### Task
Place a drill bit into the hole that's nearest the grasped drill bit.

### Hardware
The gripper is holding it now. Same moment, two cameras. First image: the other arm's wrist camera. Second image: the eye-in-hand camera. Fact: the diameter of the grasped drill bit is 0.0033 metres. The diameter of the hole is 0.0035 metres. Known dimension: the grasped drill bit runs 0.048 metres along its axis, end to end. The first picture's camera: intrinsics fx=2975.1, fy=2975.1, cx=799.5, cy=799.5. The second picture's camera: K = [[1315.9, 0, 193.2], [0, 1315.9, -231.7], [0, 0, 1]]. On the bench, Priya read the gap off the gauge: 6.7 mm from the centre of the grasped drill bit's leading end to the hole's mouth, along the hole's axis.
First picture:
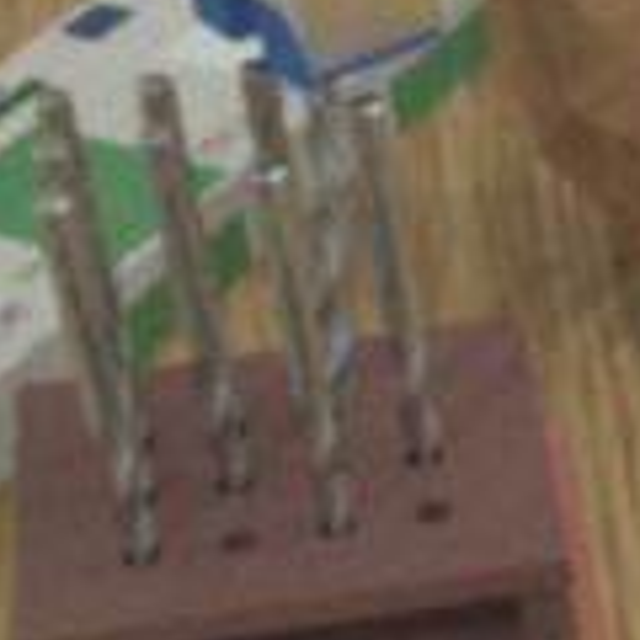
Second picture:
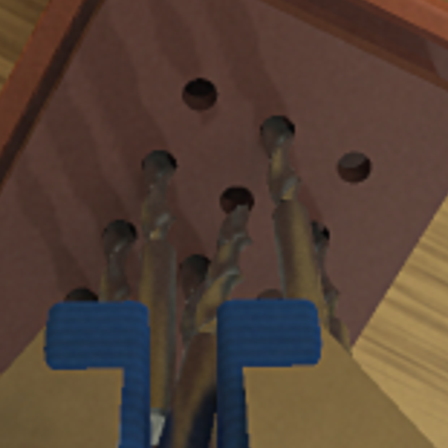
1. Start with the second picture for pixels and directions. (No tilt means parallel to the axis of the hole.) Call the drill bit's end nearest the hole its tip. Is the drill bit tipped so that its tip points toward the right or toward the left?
Its tip points toward the right.
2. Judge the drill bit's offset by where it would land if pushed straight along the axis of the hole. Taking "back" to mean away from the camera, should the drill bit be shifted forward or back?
back
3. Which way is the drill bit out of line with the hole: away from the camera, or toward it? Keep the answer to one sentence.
It is out of line toward the camera.
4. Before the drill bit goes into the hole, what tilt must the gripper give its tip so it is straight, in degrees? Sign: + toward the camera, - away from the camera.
+12.3°
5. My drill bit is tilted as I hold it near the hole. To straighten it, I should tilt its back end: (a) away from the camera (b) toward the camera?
a
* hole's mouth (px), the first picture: [329, 470]
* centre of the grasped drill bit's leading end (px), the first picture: [338, 401]
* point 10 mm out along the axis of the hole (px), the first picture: [311, 379]
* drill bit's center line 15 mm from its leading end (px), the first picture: [329, 240]
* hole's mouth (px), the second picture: [236, 201]
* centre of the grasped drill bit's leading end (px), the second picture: [240, 219]
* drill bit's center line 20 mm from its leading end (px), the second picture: [216, 312]
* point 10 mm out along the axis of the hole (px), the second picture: [241, 261]
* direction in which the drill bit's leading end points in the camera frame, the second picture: [0.13, -0.03, 0.99]
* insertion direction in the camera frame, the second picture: [-0.01, -0.23, 0.97]
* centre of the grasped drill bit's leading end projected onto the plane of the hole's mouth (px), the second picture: [237, 182]
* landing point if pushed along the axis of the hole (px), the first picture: [350, 461]
